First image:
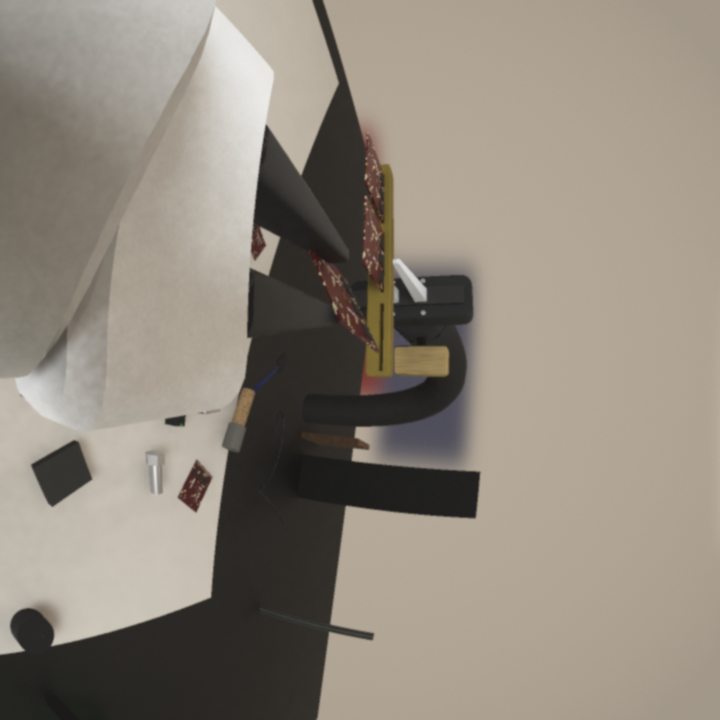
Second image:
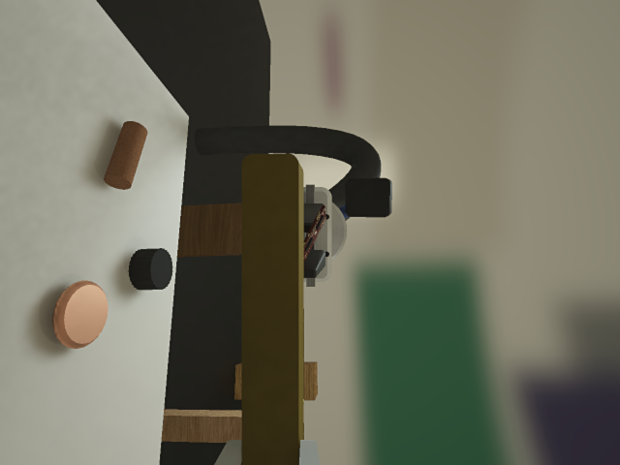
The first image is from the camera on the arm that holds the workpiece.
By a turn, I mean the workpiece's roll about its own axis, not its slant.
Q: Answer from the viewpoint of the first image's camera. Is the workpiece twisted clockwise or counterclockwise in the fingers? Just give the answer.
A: counterclockwise

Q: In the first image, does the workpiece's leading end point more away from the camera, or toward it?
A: away

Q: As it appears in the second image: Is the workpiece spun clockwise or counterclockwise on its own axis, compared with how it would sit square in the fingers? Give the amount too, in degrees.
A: clockwise, 27°
